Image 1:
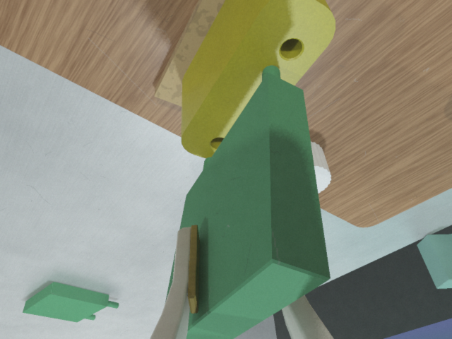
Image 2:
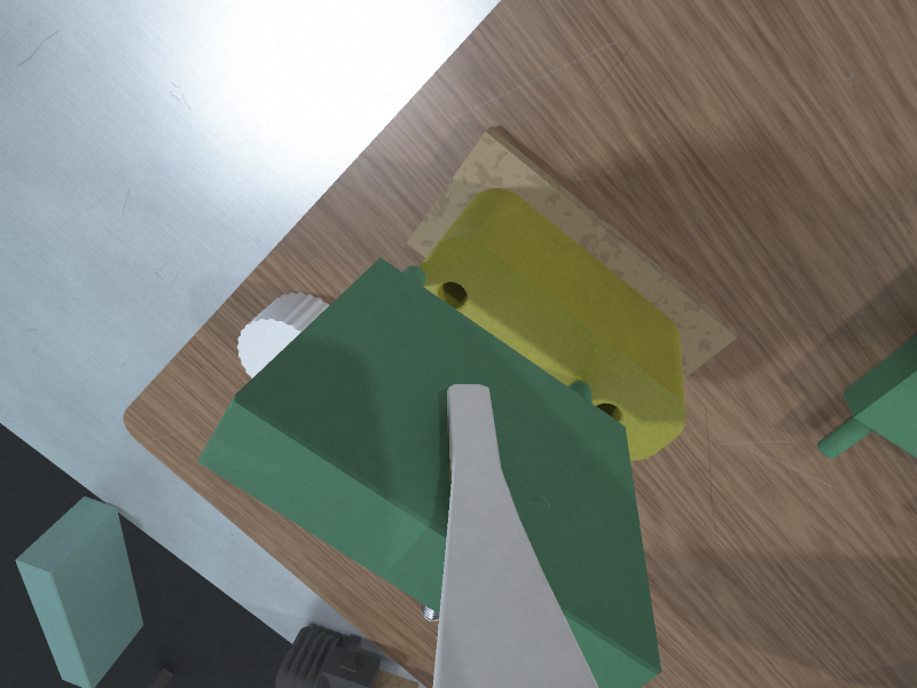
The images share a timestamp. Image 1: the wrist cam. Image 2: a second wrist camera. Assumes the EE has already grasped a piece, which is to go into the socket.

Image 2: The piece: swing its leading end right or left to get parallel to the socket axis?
Right

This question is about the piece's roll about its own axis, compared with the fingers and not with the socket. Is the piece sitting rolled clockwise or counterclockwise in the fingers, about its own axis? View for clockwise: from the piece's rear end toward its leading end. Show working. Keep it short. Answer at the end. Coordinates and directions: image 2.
Across its leading end, its midline runs from [404, 270] to [588, 397]
Square in the fingers, that would run from [388, 320] to [612, 350]
So it's rolled about 29° clockwise
Answer: Clockwise

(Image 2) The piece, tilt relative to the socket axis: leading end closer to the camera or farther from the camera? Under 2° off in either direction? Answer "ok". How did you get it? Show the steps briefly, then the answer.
Leading end at [498, 334]
50 mm back along its center line: [460, 465]
If it were straight, that would be at [430, 494]
The difference has a component of 34.2 px closer to the camera
At about 4.66 px/mm, that's 34.2 / 4.66 = 7.3 mm
Its rear end leans asin(7.3 / 50) = 8° that way, so its leading end points farther from the camera
Answer: Farther

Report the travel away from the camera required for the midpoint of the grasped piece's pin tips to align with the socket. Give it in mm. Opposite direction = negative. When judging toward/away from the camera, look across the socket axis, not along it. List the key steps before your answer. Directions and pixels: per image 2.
Image 2: leading end at [498, 334], socket at [530, 357]
Image 1: leading end at [237, 122], socket at [251, 102]
Let g be the gap along the axis, d the offset away from image 2's camera, and s the offset to the right in image 2
s ≈ -8.5 mm
In image 2 it looks -2.6 mm out along the axis: 0.55 g + 0.84 d + 0.05 s = -2.6
In image 1 it looks -5.8 mm across the axis (right is positive): 0.94 d + 0.33 s = -5.8
Solving: g = 0.9 mm, d = -3.2 mm
Answer: 3.2

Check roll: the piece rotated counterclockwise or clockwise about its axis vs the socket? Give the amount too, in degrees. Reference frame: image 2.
Counterclockwise, 3°

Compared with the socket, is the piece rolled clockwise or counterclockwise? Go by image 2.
Counterclockwise

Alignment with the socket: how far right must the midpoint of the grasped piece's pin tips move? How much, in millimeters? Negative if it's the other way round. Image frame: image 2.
8.5

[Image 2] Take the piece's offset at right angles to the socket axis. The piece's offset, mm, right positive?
-8.5 mm
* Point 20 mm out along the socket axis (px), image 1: [258, 145]
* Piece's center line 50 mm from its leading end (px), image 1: [228, 243]
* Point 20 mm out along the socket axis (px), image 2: [513, 410]
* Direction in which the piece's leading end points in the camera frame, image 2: [0.17, -0.40, 0.90]
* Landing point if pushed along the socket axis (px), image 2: [498, 333]
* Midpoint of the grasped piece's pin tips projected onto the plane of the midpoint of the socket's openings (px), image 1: [237, 120]

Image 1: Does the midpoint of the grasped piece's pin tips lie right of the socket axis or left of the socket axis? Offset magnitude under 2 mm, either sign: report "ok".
Left

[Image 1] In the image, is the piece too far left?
Yes
